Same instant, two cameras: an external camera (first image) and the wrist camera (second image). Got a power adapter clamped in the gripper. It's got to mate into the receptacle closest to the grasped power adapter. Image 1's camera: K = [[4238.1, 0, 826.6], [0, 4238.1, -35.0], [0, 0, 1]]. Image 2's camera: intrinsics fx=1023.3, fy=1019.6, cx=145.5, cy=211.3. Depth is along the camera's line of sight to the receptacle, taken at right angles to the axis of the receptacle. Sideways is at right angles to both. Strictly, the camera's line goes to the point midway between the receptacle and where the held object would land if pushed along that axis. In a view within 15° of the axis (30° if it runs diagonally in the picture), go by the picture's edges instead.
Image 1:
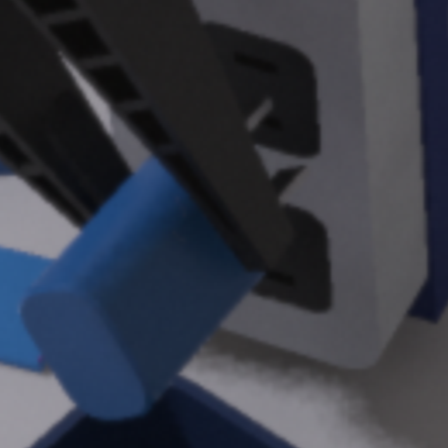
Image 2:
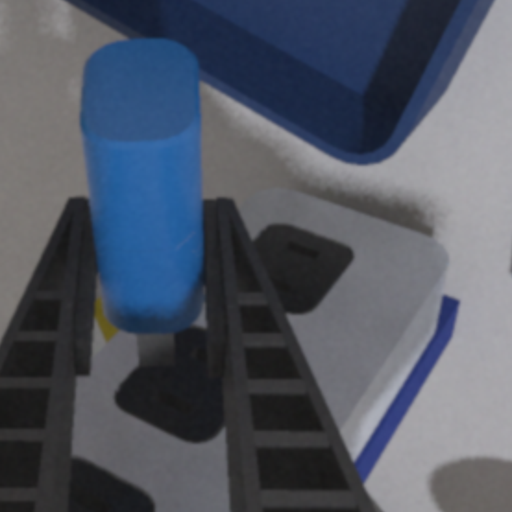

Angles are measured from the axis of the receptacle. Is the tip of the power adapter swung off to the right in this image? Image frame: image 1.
Yes.
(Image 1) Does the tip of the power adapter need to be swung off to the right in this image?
No.
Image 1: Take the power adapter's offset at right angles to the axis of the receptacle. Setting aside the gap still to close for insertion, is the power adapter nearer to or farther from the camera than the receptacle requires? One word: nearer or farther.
nearer
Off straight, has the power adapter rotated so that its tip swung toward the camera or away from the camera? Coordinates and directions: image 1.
Away from the camera
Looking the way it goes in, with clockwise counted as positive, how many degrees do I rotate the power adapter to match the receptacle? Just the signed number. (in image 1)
+33
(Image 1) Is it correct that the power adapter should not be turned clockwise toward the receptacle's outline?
No
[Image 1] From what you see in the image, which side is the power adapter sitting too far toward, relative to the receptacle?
The right
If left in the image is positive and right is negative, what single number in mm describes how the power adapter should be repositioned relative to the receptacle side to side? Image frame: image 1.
+6.3 mm
